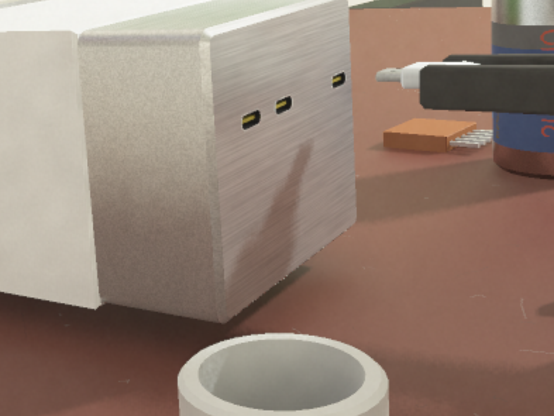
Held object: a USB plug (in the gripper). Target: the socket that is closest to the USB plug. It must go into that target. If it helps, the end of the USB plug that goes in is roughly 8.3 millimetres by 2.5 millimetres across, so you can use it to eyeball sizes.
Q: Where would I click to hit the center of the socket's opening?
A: [338, 80]
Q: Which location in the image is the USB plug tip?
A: [381, 75]
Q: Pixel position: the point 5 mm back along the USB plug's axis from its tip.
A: [402, 75]
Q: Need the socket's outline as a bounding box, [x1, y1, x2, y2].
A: [331, 72, 345, 88]
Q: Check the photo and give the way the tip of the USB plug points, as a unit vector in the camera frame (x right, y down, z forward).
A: [-0.77, -0.03, 0.63]
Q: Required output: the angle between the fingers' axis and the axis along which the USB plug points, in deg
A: 3
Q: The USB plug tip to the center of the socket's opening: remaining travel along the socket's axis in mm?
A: 12.1 mm
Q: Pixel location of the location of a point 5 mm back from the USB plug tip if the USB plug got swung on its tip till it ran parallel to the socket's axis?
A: [402, 75]
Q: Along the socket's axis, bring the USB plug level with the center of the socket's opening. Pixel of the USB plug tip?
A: [333, 74]
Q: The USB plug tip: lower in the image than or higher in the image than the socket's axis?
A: Higher
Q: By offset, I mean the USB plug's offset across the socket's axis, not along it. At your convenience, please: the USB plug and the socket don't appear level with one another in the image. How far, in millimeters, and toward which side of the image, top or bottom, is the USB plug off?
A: Toward the top, 1.4 mm
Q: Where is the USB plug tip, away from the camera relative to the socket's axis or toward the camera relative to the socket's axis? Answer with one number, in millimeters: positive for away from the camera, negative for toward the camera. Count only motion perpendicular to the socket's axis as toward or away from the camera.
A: -3.2
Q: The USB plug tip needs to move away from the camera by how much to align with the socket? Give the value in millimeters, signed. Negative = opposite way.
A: 3.2
